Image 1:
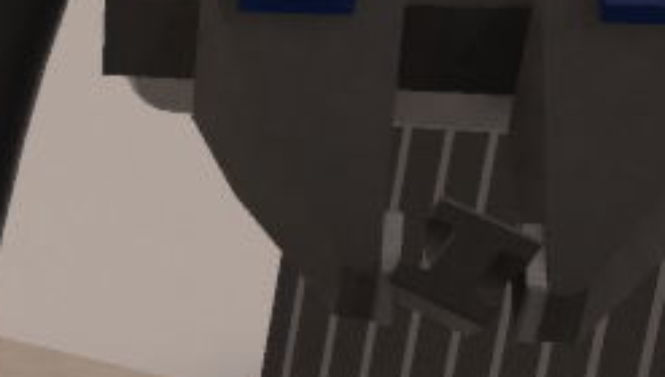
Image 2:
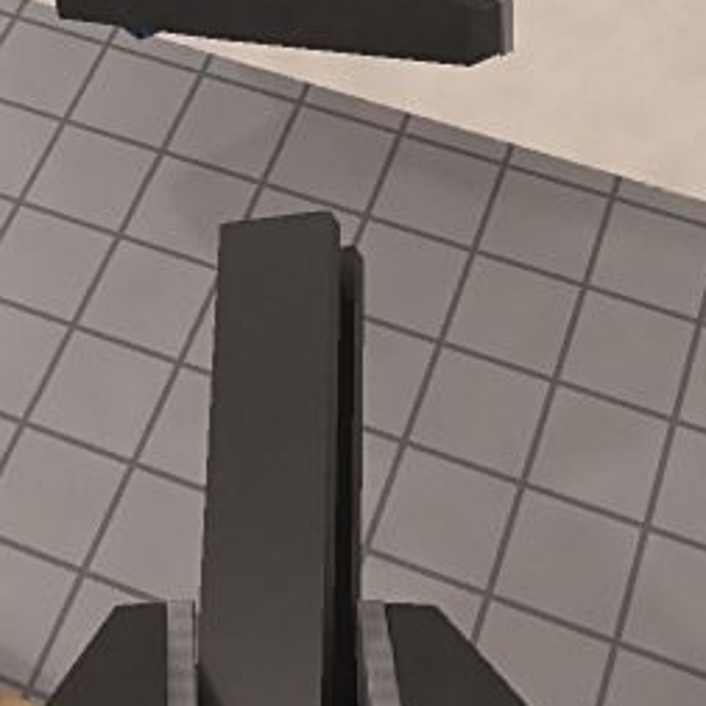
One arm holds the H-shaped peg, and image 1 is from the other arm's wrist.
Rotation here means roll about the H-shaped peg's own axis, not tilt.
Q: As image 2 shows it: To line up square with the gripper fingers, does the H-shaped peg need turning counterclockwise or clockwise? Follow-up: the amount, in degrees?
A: clockwise, 23°
